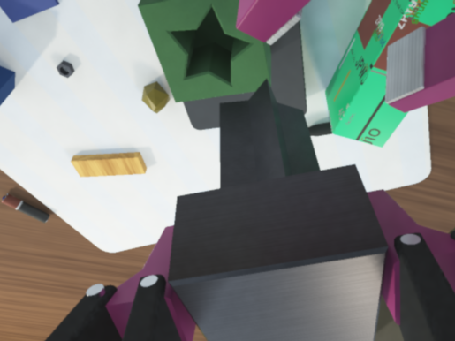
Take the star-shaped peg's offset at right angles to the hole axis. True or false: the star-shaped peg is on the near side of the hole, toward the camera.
False

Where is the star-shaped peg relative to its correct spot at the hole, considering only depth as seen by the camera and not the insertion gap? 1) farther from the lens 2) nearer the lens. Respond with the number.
1

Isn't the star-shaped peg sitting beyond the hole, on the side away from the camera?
Yes

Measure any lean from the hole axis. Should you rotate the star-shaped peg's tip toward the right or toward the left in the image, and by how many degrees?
Toward the right, 5°

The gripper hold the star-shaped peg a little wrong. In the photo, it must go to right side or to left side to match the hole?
Left side

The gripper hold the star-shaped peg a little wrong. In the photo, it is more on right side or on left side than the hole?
Right side

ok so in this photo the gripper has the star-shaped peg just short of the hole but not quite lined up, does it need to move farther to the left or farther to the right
farther to the left

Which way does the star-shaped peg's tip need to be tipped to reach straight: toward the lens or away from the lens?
Toward the lens, by 4°.

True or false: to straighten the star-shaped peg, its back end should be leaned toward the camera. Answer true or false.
false
